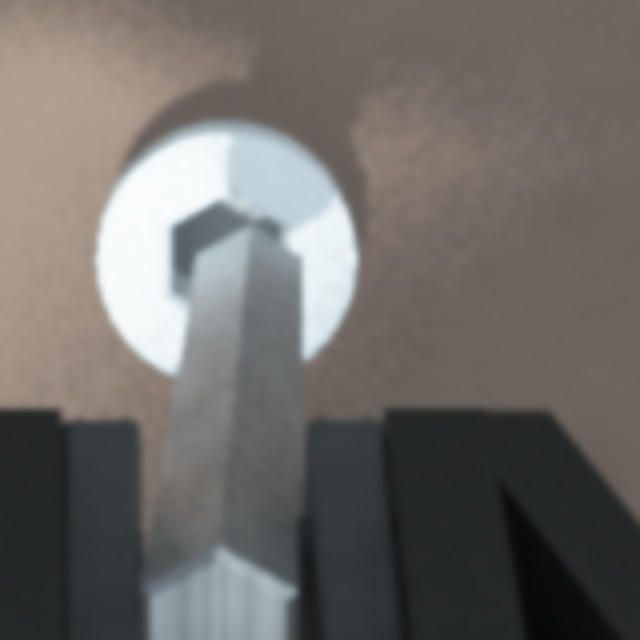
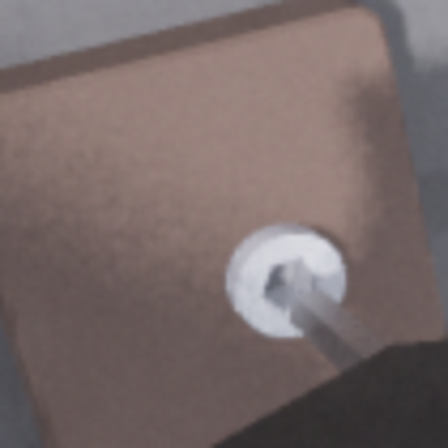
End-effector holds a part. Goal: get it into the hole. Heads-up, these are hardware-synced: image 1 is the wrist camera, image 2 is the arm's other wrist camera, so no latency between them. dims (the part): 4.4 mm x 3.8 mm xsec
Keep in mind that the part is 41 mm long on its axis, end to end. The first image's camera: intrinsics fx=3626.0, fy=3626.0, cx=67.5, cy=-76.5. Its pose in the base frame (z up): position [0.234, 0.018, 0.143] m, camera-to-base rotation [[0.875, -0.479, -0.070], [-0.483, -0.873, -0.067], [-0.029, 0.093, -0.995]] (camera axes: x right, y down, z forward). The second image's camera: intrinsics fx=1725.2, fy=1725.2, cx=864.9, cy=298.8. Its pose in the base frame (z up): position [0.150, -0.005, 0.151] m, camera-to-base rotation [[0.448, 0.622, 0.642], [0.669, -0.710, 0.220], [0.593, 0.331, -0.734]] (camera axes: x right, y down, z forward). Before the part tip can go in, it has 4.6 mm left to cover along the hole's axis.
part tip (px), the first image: (250, 284)
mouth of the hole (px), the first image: (227, 260)
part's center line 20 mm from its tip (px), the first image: (237, 421)
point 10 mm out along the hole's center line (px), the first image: (231, 314)
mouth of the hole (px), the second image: (292, 285)
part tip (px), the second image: (312, 311)
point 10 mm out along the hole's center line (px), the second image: (334, 324)
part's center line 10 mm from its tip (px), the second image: (353, 348)
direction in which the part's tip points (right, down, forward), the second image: [-0.58, -0.30, 0.76]
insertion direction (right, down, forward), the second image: [-0.59, -0.33, 0.73]
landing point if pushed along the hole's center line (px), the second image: (293, 293)
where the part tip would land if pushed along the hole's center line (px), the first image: (247, 261)
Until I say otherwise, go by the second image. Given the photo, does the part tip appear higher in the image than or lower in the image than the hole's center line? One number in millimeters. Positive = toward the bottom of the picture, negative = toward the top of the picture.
+0.8
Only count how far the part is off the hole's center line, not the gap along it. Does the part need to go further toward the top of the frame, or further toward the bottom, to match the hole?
Further toward the top
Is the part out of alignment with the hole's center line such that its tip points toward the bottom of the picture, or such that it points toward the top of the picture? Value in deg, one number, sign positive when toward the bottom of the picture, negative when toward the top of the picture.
+2
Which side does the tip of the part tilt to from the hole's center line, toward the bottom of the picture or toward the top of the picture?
down
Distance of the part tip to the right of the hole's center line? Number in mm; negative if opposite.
0.0
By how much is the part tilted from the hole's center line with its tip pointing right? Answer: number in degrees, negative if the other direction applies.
+1
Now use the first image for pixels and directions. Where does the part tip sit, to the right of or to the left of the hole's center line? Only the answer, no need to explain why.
right
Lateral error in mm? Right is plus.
0.8 mm
